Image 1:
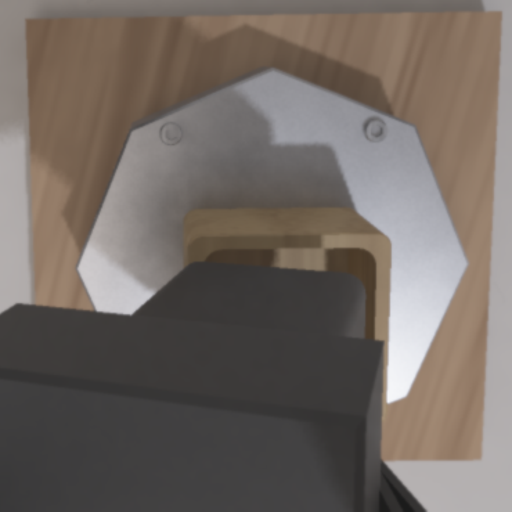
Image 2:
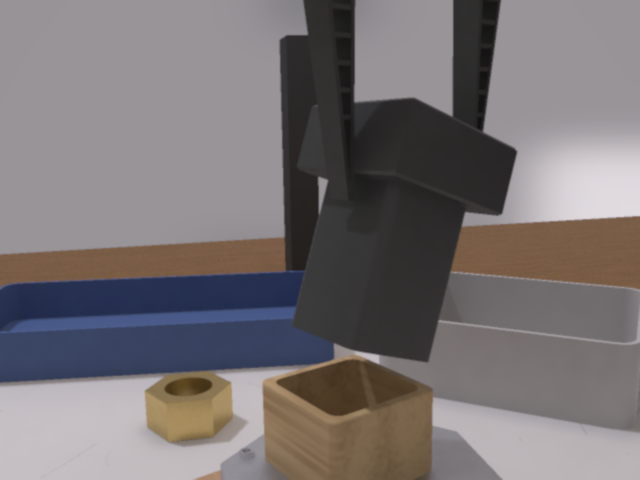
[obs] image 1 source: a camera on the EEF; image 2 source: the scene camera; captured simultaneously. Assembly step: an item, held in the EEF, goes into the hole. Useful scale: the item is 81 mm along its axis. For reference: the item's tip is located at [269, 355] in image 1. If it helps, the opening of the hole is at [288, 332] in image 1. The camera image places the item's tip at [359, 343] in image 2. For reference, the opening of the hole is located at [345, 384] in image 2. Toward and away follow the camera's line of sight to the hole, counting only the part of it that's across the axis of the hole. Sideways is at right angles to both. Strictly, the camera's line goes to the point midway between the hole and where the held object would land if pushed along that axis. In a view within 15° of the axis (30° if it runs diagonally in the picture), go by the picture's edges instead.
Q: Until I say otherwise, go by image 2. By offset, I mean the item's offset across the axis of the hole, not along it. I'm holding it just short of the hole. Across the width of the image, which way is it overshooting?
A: To the right.
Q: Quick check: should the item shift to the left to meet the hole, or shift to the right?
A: It should shift to the left.
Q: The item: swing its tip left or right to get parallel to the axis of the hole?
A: right
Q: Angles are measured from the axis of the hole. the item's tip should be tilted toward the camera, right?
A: no
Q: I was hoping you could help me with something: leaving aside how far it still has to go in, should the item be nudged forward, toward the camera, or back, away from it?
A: forward
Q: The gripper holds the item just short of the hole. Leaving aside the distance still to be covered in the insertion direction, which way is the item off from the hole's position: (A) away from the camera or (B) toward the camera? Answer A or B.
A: A
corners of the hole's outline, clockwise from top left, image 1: [202, 249], [377, 247], [372, 412], [203, 414]
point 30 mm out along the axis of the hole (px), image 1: [313, 385]
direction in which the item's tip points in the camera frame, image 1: [0.34, -0.16, 0.93]
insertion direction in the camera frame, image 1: [0.01, -0.15, 0.99]
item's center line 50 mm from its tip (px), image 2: [392, 208]
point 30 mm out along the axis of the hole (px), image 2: [345, 303]
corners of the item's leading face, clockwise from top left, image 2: [286, 324], [363, 337], [433, 363], [352, 351]
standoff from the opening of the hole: 13.9 mm
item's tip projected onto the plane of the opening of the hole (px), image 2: [359, 380]
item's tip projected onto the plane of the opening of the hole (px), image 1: [261, 333]
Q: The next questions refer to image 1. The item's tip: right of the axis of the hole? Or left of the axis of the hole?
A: left
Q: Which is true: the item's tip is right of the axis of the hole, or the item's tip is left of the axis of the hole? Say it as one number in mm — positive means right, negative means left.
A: -5.8
